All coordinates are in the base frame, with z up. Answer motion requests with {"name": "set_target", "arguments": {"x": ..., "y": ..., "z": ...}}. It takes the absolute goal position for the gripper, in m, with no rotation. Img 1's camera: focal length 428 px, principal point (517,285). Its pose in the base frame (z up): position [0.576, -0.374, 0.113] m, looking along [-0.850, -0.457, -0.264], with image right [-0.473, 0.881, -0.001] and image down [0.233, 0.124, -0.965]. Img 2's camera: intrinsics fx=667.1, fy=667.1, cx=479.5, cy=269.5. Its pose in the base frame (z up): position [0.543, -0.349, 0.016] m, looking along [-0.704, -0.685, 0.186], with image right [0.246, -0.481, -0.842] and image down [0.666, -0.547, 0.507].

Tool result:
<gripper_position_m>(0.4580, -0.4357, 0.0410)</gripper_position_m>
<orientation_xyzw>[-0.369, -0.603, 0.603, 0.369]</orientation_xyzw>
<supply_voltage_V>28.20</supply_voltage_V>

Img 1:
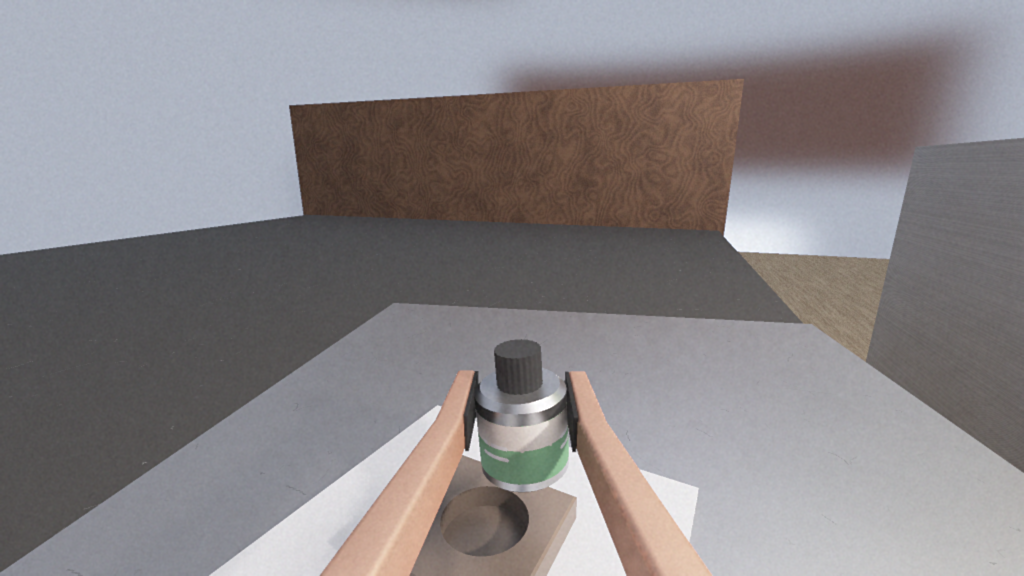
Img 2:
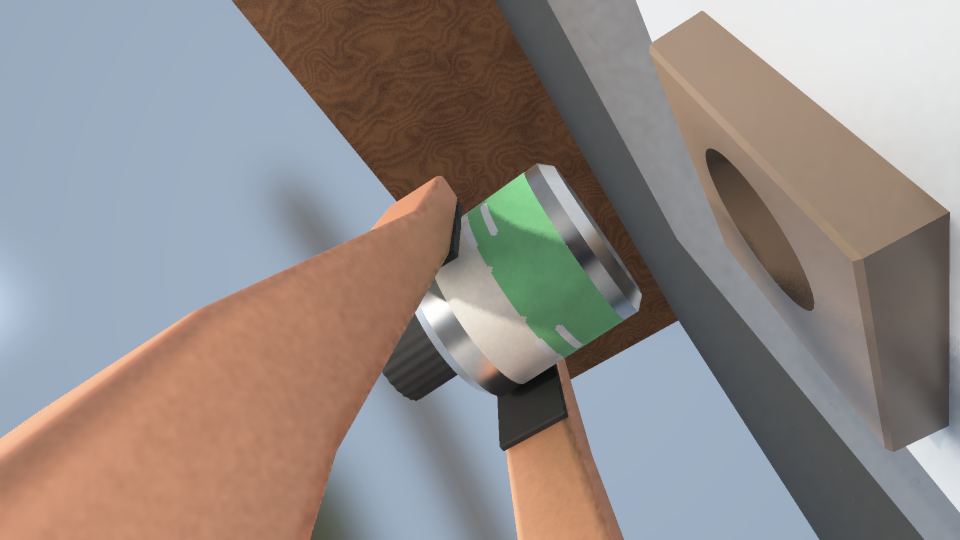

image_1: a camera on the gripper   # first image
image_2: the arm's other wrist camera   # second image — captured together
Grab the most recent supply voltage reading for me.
28.20 V
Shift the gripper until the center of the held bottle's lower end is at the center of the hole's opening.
{"name": "set_target", "arguments": {"x": 0.4643, "y": -0.4484, "z": 0.0189}}
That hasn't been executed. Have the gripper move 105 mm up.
{"name": "set_target", "arguments": {"x": 0.4580, "y": -0.4357, "z": 0.1460}}
